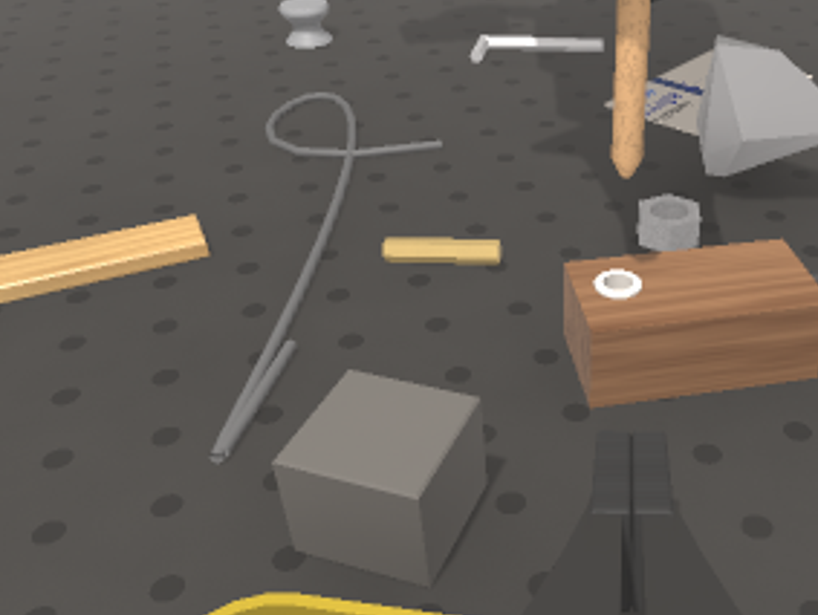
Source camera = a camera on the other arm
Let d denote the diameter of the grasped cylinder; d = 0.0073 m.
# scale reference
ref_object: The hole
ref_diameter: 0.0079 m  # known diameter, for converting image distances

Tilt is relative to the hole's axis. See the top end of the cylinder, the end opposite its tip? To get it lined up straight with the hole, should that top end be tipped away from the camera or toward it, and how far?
Toward the camera, 11 degrees.
